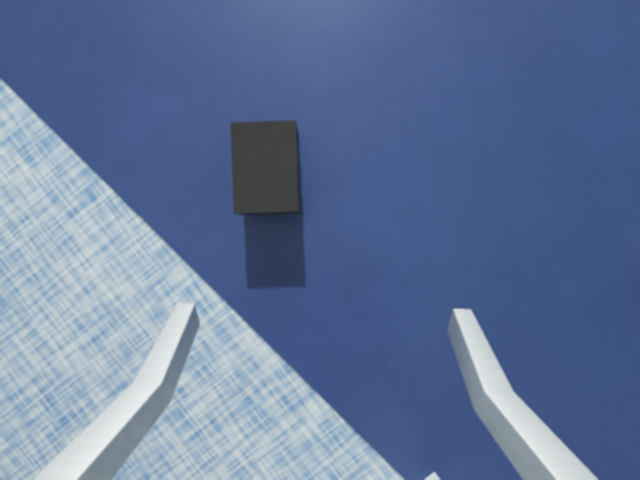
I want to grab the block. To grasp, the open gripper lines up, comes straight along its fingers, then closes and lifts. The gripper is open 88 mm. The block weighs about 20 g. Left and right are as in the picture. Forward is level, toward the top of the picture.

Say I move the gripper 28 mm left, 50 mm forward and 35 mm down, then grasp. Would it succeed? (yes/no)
yes
